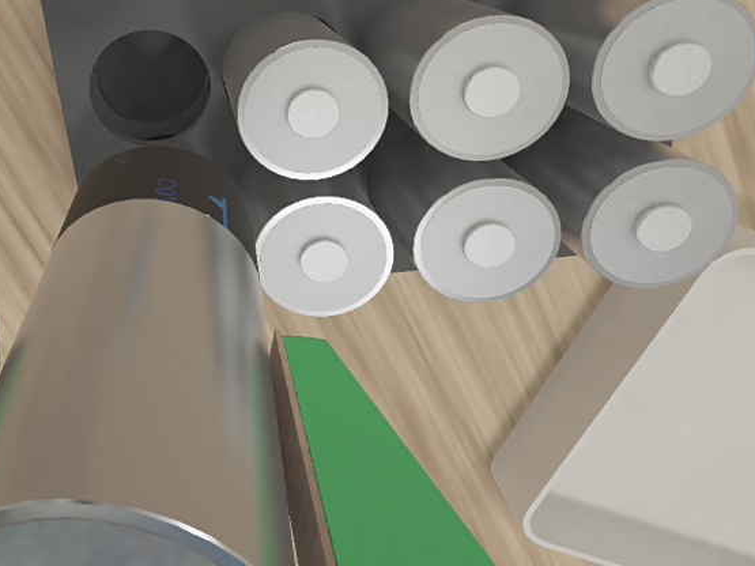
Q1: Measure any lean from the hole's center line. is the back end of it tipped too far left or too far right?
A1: left

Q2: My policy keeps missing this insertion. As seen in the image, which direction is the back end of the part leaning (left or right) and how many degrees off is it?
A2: Left, 3.4 degrees

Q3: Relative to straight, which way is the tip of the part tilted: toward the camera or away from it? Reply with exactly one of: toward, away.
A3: toward

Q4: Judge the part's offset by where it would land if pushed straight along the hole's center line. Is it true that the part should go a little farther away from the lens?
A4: No

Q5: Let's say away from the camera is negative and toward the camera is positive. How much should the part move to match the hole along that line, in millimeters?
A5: +6.2 mm

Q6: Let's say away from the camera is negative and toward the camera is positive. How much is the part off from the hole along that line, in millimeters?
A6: -6.2 mm

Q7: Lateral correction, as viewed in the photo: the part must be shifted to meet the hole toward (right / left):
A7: Left
